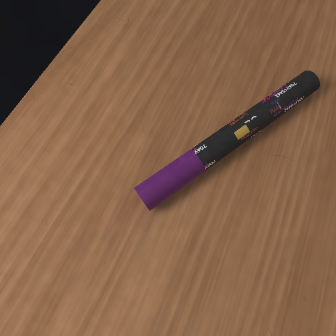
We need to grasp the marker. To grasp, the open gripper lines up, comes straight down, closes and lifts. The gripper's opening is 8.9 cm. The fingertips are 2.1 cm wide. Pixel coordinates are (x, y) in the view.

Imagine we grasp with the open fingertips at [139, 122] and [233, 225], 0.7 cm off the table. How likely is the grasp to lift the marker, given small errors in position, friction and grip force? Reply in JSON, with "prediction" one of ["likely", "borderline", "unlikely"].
{"prediction": "likely"}
